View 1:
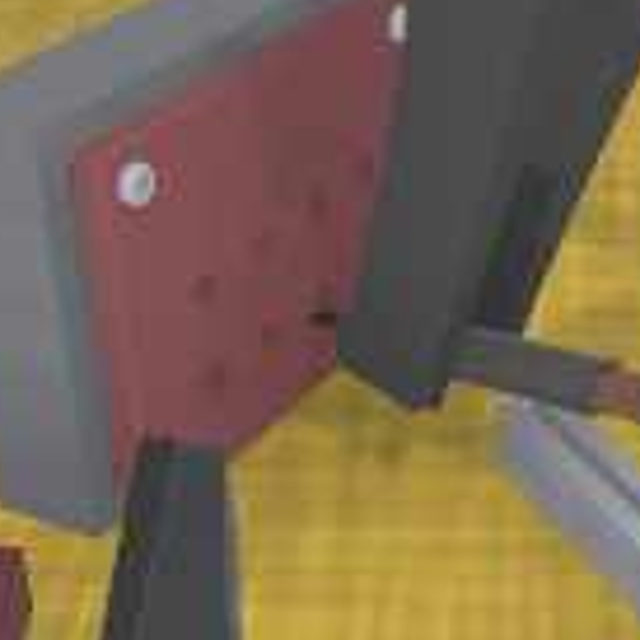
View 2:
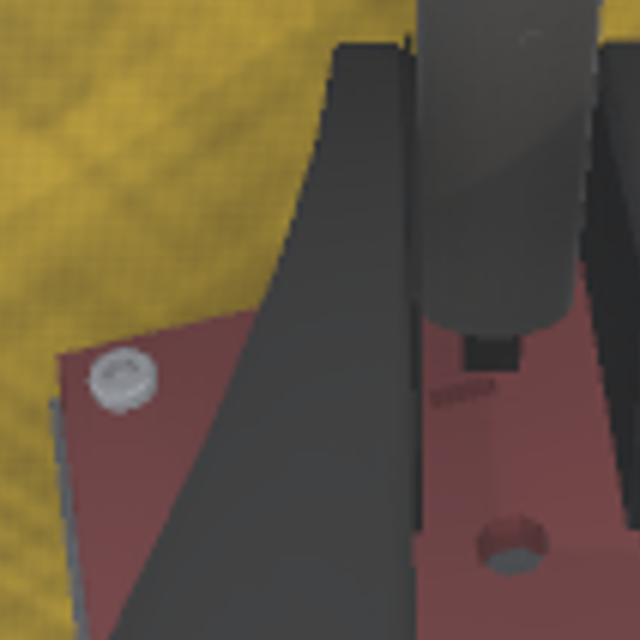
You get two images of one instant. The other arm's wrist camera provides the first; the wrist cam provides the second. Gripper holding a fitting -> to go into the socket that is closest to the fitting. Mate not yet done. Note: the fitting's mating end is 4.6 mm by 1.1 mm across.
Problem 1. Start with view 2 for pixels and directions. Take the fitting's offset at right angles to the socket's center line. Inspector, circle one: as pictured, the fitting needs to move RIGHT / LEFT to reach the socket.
Left
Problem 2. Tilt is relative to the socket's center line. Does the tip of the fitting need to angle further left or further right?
Further right
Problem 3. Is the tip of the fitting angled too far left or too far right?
Too far left
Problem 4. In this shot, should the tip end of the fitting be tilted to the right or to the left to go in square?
It should be tilted to the right.
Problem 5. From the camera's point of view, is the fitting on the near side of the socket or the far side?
The far side.
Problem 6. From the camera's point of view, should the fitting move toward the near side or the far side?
Toward the near side.
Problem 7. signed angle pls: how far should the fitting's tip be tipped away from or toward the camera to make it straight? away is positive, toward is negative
-3°
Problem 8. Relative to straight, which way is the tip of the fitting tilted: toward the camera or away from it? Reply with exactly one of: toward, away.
away
